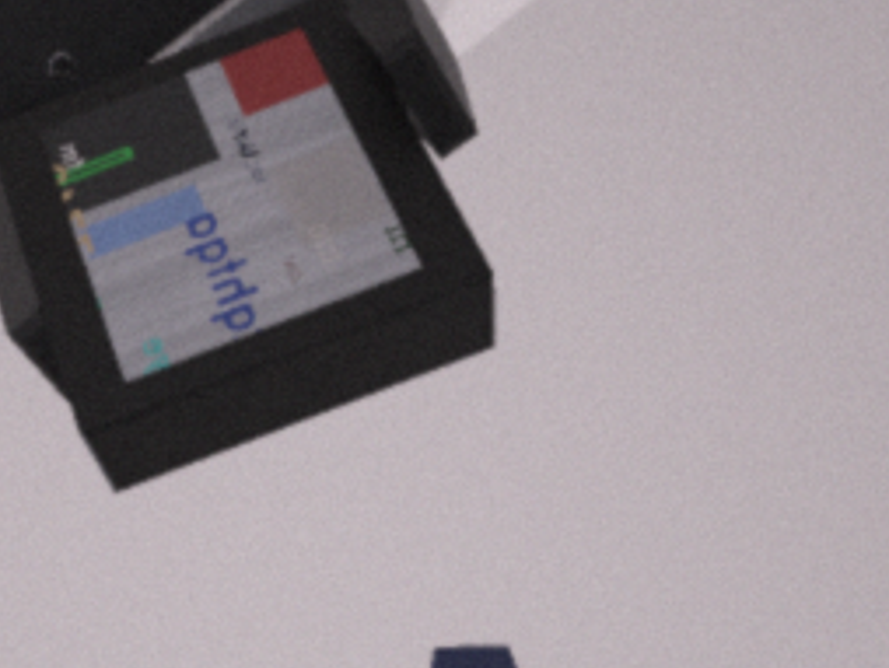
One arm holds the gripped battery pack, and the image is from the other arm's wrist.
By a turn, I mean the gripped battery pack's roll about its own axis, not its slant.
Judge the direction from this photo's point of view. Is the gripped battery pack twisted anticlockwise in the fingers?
No
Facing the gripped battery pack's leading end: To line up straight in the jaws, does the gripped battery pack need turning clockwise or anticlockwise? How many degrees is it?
Anticlockwise, 17 degrees
